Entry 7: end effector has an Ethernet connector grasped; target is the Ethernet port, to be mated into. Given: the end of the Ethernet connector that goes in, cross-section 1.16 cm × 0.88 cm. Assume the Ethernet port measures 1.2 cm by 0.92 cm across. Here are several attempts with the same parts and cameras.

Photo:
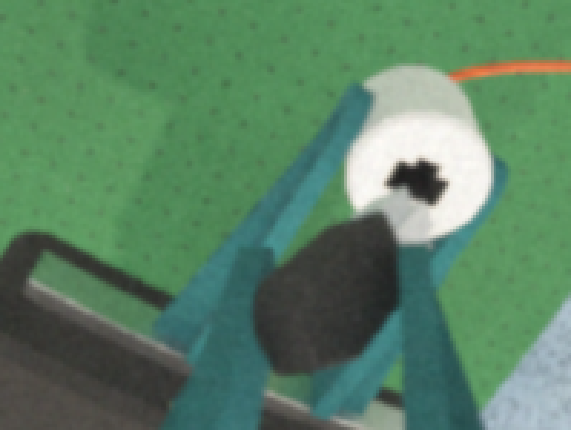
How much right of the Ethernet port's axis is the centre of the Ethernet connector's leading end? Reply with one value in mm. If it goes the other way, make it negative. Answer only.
-3.7
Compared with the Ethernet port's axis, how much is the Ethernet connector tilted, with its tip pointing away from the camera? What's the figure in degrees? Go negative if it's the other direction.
13
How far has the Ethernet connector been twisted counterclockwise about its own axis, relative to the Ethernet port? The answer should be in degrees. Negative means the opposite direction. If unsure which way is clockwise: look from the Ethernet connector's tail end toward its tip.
-35

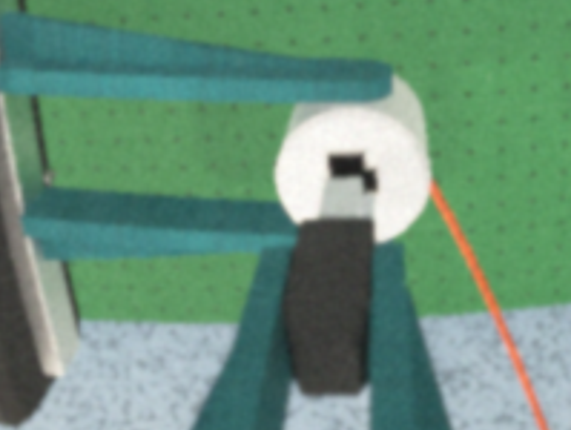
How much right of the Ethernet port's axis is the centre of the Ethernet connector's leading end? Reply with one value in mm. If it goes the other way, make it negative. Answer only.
0.0
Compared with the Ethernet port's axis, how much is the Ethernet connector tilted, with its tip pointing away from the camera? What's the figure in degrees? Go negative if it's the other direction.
0
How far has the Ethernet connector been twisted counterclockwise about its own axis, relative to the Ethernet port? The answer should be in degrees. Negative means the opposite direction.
0

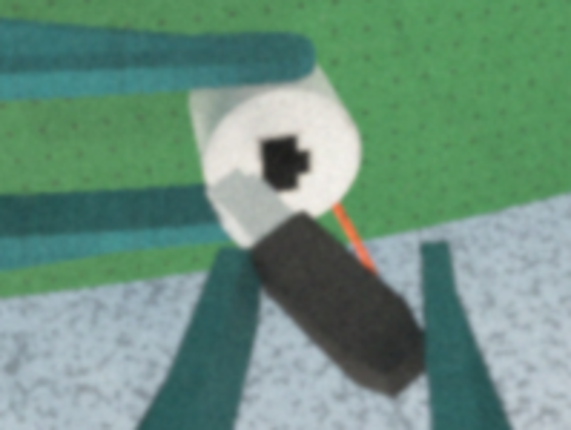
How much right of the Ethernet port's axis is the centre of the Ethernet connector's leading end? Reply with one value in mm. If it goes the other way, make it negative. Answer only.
-10.1
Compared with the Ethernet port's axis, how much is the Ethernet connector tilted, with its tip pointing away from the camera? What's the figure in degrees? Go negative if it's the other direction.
-14
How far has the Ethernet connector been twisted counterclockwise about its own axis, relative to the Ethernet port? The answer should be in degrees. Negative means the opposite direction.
17

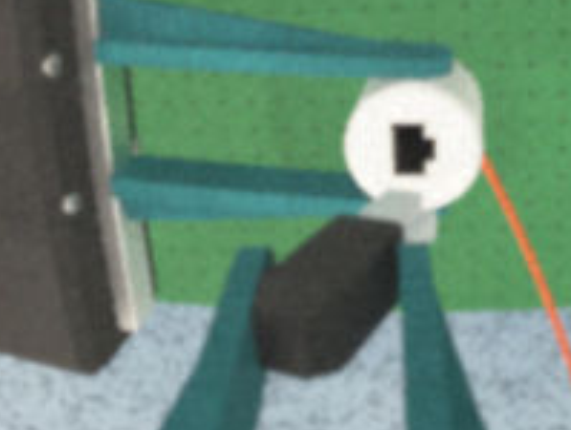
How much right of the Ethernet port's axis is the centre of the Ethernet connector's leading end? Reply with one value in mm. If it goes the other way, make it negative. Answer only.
2.1
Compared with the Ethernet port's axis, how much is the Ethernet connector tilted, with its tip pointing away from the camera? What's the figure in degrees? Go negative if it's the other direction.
1
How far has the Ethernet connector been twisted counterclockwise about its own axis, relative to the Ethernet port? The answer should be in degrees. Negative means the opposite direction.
0
